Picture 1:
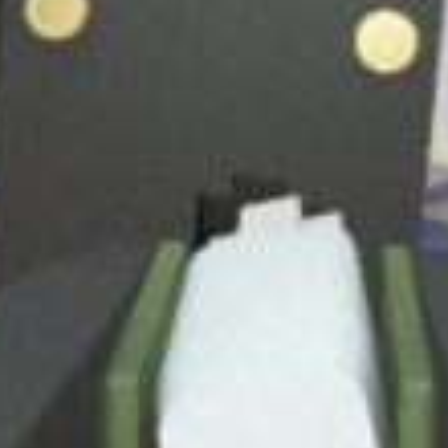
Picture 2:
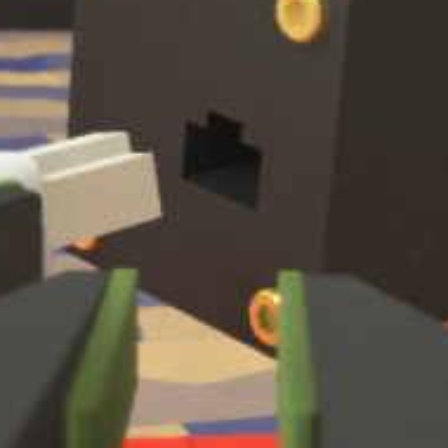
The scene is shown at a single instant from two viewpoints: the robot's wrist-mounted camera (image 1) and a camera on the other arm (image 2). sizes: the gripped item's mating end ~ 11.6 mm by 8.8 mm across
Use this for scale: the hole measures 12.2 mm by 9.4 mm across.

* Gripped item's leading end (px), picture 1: (283, 261)
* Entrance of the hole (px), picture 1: (255, 235)
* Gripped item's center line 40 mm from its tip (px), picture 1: (277, 424)
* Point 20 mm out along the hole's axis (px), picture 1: (245, 290)
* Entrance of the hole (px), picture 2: (220, 164)
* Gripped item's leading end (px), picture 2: (121, 184)
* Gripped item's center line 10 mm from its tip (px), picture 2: (47, 204)
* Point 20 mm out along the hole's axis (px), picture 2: (86, 200)
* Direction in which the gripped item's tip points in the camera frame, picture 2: [0.69, -0.12, 0.71]
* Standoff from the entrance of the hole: 18 mm
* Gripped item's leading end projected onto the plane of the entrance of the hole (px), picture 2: (241, 152)
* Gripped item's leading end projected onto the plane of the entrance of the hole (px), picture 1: (288, 214)

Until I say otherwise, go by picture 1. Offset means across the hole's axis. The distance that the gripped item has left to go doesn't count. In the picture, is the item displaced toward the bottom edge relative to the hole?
No

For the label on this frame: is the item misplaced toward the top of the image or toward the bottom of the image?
Top

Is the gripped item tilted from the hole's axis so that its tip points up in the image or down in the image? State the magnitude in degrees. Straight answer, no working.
0 degrees

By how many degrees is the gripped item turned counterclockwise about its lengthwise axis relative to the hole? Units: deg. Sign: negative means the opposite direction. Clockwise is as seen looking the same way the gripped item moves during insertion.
18

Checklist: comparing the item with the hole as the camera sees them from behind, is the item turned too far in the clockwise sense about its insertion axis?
No
